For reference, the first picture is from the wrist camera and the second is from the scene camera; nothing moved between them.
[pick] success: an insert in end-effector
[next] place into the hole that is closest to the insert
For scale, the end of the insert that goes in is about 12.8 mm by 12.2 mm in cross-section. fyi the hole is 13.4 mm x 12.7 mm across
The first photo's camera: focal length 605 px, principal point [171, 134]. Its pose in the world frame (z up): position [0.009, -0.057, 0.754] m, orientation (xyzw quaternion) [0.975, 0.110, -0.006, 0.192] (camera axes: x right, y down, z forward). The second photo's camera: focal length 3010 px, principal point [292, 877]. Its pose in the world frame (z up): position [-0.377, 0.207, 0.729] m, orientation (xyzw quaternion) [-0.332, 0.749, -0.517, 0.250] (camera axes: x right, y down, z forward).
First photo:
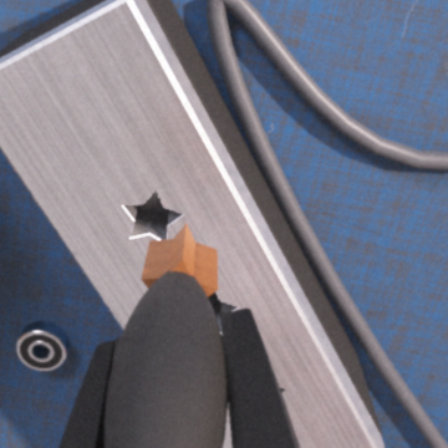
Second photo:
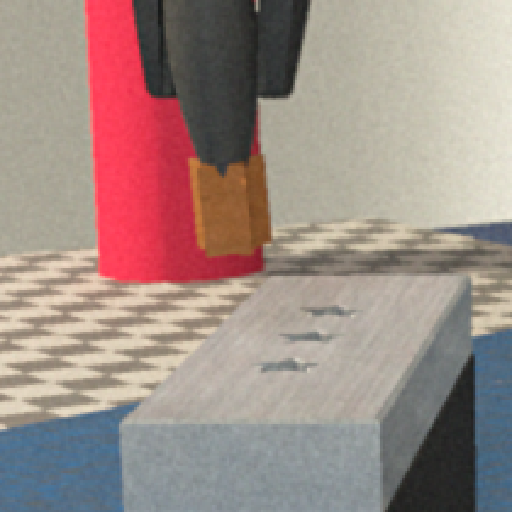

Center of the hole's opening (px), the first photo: [151, 219]
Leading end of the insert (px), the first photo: [182, 254]
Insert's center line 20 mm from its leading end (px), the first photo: [176, 312]
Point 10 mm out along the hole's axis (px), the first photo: [147, 243]
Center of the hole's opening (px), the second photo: [287, 365]
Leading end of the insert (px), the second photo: [233, 248]
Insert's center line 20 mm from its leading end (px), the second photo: [221, 129]
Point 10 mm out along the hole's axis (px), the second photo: [285, 306]
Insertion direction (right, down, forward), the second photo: [0.03, 0.94, 0.34]
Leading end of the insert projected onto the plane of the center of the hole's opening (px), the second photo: [238, 365]
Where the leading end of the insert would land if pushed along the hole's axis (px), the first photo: [185, 203]

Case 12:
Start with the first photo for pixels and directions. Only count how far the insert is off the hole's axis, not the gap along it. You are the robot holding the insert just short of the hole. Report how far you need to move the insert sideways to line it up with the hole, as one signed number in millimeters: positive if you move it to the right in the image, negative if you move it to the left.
-7.1 mm

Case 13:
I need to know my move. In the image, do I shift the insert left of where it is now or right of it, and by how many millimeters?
Left of it, 7.1 mm

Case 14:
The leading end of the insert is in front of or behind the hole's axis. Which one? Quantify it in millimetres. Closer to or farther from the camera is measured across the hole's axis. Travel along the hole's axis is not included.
In front, 4.8 mm

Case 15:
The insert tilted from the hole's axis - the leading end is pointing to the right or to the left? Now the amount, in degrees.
Right, 1 degree

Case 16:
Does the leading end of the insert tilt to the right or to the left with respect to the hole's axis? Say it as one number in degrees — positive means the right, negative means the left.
1

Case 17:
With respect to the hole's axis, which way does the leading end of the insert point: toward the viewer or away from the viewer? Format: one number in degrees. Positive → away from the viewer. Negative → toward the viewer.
6

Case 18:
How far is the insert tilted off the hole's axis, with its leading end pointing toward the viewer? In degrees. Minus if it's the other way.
-6

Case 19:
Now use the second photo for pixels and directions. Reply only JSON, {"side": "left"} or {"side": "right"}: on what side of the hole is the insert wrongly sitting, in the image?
{"side": "left"}
